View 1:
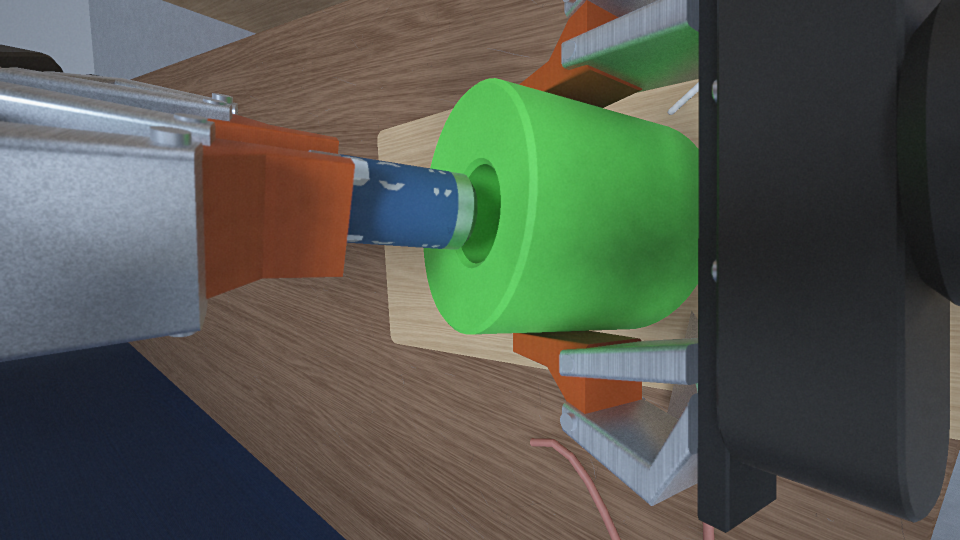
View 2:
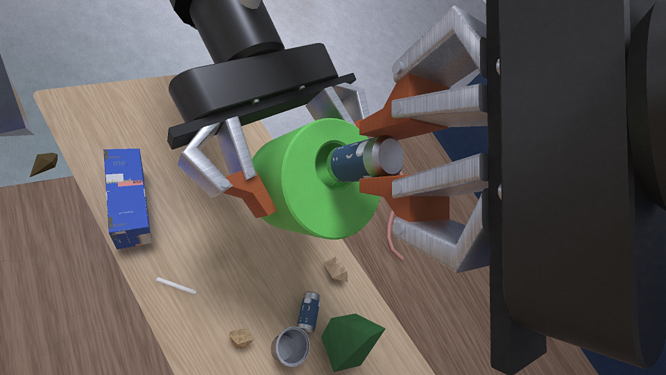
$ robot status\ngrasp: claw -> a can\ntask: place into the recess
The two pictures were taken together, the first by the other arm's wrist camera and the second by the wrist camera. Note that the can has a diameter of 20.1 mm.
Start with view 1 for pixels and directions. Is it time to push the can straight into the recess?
Yes. It's lined up and straight, so guide it straight in.
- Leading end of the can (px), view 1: [464, 212]
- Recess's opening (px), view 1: [473, 213]
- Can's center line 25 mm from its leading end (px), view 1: [370, 202]
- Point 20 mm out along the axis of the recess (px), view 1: [401, 205]
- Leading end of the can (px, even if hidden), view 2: [339, 165]
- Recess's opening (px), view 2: [336, 165]
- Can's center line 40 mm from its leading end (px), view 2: [390, 156]
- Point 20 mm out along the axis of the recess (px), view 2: [358, 161]
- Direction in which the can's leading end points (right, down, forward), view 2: [-0.54, 0.02, 0.84]
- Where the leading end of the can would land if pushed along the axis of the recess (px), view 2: [336, 165]
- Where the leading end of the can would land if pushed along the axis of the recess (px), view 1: [473, 213]
